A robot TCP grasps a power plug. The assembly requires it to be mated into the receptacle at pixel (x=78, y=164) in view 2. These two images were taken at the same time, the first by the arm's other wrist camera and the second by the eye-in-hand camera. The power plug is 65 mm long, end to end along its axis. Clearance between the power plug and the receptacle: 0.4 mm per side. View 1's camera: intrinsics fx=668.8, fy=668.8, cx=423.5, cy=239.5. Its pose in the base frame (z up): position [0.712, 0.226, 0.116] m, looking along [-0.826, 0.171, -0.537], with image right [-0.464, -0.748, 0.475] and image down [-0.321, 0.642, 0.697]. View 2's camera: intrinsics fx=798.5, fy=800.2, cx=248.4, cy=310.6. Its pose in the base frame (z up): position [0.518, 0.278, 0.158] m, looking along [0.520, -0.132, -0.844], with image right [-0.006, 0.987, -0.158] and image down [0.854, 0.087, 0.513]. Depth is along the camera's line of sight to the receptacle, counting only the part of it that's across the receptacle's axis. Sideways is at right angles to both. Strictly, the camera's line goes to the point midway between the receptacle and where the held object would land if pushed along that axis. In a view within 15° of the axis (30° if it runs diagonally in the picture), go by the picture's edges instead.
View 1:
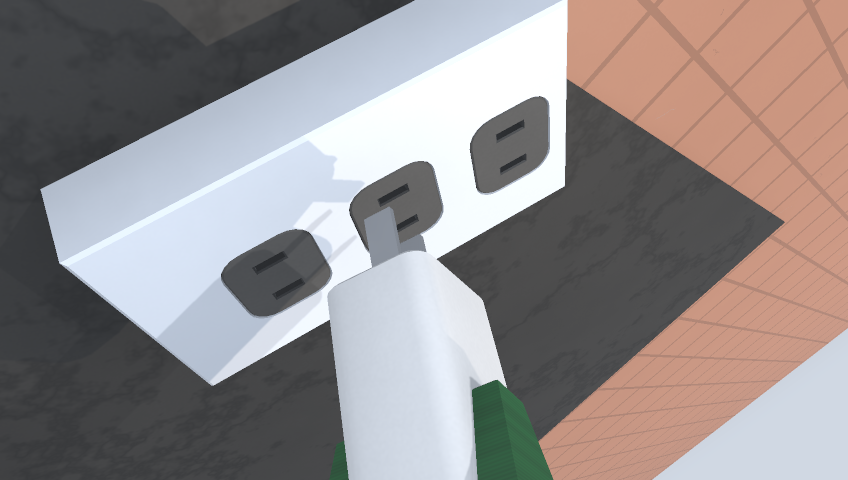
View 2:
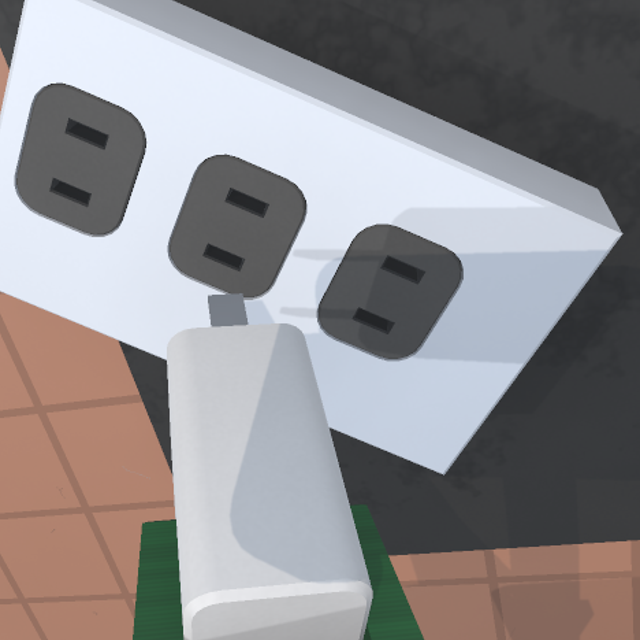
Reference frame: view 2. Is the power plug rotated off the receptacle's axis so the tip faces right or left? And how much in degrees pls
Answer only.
Left, 18 degrees

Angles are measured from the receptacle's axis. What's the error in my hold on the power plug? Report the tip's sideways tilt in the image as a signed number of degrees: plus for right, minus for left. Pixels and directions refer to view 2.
-18°

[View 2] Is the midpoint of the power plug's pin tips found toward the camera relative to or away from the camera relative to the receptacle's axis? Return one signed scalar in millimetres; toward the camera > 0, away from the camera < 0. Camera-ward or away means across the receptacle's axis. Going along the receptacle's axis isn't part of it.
-6.2

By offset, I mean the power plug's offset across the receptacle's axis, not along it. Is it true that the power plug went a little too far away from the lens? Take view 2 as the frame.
Yes

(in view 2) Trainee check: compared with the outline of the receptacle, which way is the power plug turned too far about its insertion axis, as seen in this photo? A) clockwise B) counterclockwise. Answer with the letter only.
B

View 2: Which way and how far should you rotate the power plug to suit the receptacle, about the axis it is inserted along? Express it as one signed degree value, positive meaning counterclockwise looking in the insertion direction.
-19°
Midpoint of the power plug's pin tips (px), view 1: (394, 227)
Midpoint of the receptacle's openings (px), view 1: (511, 148)
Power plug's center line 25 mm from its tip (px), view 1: (414, 328)
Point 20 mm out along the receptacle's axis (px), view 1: (559, 202)
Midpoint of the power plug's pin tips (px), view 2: (224, 323)
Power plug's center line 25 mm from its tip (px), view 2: (239, 421)
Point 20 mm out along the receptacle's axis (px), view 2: (38, 206)
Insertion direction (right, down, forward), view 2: [0.16, -0.51, 0.84]
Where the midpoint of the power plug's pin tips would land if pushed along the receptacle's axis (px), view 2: (235, 290)
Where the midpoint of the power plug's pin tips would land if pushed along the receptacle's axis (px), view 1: (369, 189)

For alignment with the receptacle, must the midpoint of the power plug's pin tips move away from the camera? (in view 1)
Yes

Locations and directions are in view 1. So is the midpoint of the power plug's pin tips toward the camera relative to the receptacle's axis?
Yes

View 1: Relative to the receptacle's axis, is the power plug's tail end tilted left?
Yes
